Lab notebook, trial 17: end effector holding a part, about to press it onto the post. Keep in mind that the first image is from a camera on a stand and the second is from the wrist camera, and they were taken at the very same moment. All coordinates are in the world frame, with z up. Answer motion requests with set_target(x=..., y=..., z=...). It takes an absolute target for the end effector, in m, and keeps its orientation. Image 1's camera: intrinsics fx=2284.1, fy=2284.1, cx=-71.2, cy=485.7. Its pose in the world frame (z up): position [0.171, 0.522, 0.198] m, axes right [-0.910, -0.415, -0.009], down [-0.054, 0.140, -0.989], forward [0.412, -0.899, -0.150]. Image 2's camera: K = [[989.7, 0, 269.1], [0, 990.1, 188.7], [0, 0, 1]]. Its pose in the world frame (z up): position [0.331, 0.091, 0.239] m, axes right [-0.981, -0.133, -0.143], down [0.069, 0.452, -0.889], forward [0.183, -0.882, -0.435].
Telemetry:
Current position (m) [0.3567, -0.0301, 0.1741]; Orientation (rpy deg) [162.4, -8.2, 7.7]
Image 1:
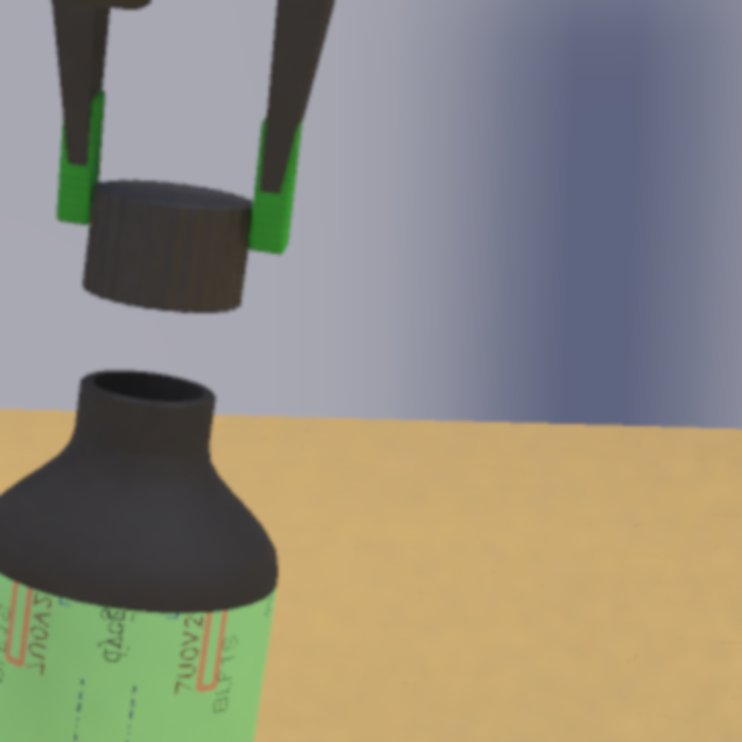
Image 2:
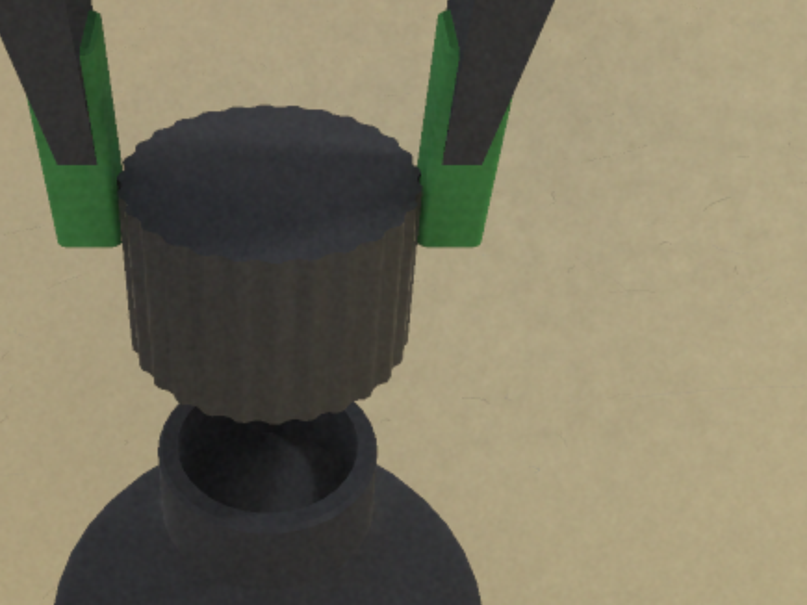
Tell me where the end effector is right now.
[0.3567, -0.0301, 0.1741]
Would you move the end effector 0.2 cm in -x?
set_target(x=0.3547, y=-0.0301, z=0.1741)
